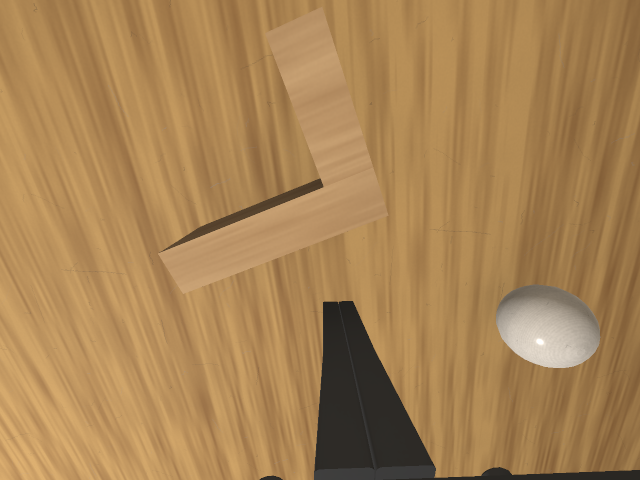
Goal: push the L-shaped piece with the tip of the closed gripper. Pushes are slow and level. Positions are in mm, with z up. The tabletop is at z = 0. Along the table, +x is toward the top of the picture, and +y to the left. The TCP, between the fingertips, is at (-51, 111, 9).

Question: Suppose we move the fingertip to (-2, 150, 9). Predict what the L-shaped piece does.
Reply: It slides, and turns clockwise by about 35° (seen from above).

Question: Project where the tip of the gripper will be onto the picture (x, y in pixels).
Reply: (240, 207)

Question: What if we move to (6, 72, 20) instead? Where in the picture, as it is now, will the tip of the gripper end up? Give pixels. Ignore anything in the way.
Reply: (458, 189)

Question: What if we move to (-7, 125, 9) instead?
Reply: (305, 220)

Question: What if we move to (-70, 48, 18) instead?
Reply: (481, 363)
